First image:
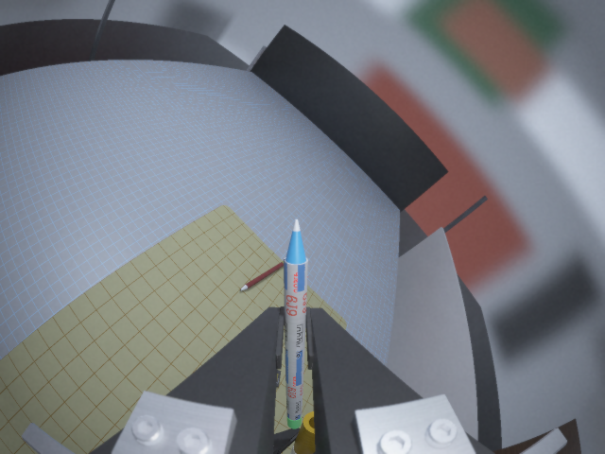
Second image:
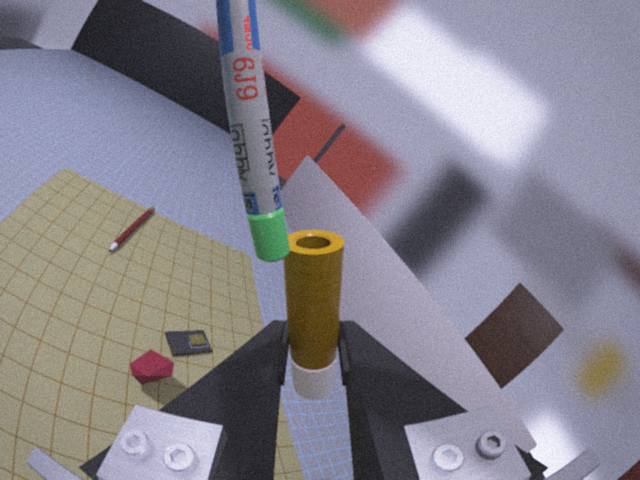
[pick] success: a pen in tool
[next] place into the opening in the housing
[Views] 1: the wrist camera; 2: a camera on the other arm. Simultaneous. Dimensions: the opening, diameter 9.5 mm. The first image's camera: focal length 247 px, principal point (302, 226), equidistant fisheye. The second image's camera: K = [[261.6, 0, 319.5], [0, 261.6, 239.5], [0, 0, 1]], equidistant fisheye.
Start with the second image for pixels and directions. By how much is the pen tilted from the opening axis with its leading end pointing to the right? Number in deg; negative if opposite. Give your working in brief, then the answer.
Leading end at (273, 255)
50 mm back along its center line: (238, 31)
If it were straight, that would be at (269, 32)
The difference has a component of 29.5 px to the left
At about 4.93 px/mm, that's 29.5 / 4.93 = 6.0 mm
Its back end leans asin(6.0 / 50) = 7° that way, so its leading end points to the right
Answer: +7
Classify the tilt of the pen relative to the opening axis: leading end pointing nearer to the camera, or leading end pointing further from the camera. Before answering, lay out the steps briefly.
If it were straight, the pen would be seen about 64° from end-on
It's seen about 61° from end-on
Its back end leans 64 - 61 = 3° nearer to the camera, so its leading end points further from the camera
Answer: Further
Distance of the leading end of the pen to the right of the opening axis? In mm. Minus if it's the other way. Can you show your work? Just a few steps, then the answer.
Leading end at (273, 255), opening at (313, 240)
Gap along the axis ≈ 0.6 mm
Pushed straight in, it lands at (274, 257)
Its miss has a component of 39.7 px to the left
Scale that way ≈ 3.96 px/mm
Offset = 39.7 / 3.96 = 10.0 mm
Answer: -10.0
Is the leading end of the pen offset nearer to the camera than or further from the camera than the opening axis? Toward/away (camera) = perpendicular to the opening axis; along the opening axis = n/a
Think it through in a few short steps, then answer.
The second image: leading end at (273, 255), opening at (313, 240)
The first image: leading end at (294, 423), opening at (317, 422)
Let g be the gap along the axis, d the offset away from the second image's camera, and s the offset to the right in the second image
s ≈ -10.0 mm
In the second image it looks -3.5 mm out along the axis: 0.92 g + 0.39 d + 0.03 s = -3.5
In the first image it looks -6.1 mm out along the axis: 0.51 g + 0.85 d - 0.16 s = -6.1
Solving: g = 0.5 mm, d = -9.4 mm
Answer: Nearer
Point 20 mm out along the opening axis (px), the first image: (324, 406)
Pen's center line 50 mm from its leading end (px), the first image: (294, 372)
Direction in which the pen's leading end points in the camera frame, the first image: [-0.02, 0.96, 0.27]
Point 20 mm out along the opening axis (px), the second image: (313, 166)
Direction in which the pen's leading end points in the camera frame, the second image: [0.10, 0.89, 0.45]
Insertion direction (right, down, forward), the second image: [-0.01, 0.92, 0.39]
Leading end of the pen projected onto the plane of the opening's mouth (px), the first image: (294, 424)
